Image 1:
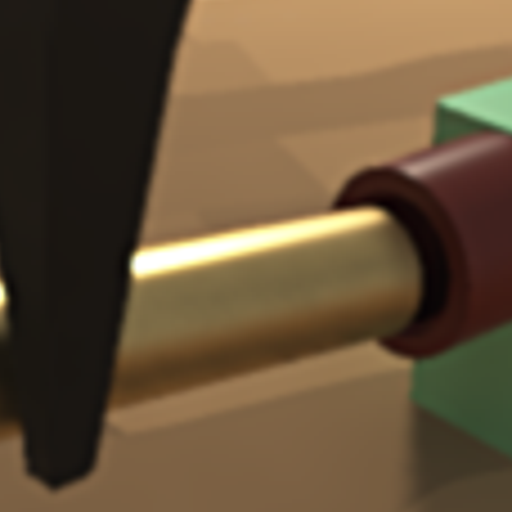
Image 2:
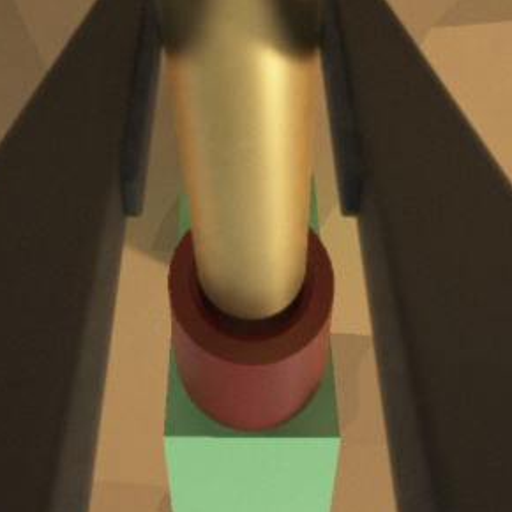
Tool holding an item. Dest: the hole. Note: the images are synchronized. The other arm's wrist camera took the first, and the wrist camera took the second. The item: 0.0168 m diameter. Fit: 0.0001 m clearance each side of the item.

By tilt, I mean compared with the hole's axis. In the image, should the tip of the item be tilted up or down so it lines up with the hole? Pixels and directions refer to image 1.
up
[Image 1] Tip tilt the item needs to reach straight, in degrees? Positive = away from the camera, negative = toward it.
-6.0°
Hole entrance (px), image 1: (395, 265)
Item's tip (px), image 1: (371, 274)
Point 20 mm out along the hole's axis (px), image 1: (280, 309)
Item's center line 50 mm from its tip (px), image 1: (48, 346)
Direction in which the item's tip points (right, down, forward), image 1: [0.72, -0.23, 0.66]
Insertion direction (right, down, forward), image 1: [0.75, -0.34, 0.57]
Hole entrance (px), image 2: (251, 276)
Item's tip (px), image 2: (251, 260)
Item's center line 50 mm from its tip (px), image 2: (242, 62)
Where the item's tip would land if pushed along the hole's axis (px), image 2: (251, 276)
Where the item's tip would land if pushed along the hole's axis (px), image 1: (395, 264)
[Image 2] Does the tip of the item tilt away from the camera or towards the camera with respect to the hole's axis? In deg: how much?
Away, 8.2°
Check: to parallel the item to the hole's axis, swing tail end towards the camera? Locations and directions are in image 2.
No
